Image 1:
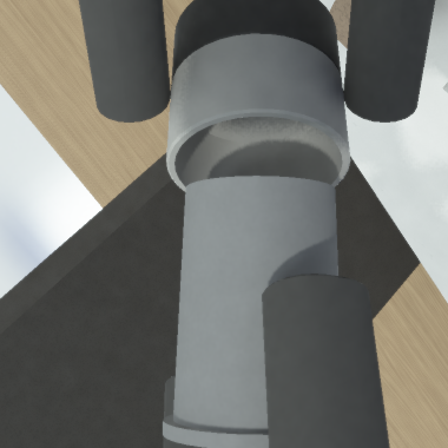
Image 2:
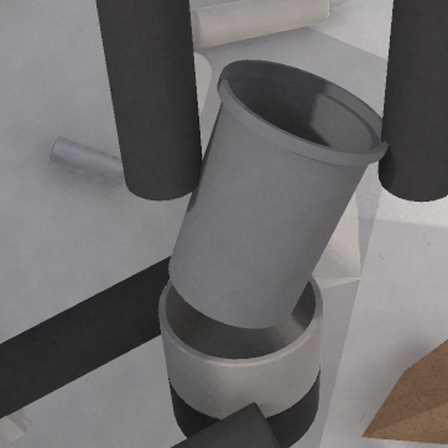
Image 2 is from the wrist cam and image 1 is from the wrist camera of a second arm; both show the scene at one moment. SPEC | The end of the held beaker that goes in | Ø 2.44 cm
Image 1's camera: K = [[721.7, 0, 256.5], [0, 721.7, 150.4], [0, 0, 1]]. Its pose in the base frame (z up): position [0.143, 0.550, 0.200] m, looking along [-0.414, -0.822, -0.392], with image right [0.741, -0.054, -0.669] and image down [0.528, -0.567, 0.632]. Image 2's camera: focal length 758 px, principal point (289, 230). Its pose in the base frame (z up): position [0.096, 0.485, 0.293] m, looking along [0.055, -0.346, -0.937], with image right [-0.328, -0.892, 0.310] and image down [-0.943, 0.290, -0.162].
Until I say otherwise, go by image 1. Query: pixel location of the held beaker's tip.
(260, 189)

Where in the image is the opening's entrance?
(258, 167)

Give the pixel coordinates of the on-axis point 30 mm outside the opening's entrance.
(262, 339)

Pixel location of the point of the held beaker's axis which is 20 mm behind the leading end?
(259, 314)

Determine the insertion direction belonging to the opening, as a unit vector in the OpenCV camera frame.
[-0.02, -0.82, 0.57]

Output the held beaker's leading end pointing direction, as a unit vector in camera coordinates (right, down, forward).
[0.01, -0.98, 0.22]

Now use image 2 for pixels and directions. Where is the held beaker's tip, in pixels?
(233, 282)

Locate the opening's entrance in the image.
(240, 301)

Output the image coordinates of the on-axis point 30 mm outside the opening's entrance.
(233, 171)

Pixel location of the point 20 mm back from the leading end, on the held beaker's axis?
(270, 193)

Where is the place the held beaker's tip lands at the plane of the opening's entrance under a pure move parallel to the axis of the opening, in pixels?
(234, 302)

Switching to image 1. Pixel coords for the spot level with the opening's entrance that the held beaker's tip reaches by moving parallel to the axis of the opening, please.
(259, 163)

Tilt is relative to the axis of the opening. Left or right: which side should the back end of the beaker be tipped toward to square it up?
Right

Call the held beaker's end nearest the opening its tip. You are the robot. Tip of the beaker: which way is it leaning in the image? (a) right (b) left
a

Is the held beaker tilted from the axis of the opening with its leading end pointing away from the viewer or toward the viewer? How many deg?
22° toward

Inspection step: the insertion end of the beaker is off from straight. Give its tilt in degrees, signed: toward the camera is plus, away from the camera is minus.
22°

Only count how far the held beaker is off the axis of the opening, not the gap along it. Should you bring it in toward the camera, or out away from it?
Out away from it

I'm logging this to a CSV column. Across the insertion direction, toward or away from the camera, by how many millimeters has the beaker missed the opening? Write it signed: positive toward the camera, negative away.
1.2

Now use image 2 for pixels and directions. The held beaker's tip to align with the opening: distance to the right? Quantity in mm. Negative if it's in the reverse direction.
1.2

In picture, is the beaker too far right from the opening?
No
